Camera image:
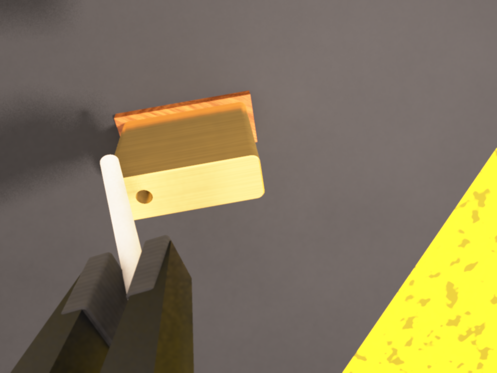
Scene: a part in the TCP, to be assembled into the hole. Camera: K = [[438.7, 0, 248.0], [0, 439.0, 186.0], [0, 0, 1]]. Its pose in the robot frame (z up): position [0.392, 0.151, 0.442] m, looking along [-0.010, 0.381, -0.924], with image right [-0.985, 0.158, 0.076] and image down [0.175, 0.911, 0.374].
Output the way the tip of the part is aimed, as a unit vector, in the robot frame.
[0.23, -0.38, -0.90]
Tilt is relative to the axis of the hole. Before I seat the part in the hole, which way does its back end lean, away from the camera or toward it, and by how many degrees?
Away from the camera, by 4.4 degrees.
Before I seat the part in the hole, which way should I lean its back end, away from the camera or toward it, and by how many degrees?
Toward the camera, by 4.4 degrees.
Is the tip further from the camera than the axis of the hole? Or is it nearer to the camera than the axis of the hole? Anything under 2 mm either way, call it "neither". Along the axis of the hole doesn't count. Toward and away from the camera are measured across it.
Nearer
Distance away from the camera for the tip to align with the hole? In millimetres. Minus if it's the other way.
17.8
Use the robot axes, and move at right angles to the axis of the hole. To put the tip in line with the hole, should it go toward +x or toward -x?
-x
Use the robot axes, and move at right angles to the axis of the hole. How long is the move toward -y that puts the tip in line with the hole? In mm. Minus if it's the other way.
-22.3
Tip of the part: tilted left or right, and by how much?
Left by 17.1°
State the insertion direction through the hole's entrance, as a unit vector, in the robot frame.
[0.00, -0.19, -0.98]
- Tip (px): (109, 162)
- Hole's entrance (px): (144, 196)
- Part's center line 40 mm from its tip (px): (128, 243)
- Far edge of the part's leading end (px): (107, 169)
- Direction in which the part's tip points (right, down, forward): [-0.35, -0.64, 0.68]
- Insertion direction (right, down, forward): [-0.11, -0.54, 0.83]
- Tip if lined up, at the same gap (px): (142, 209)
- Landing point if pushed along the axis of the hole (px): (113, 150)
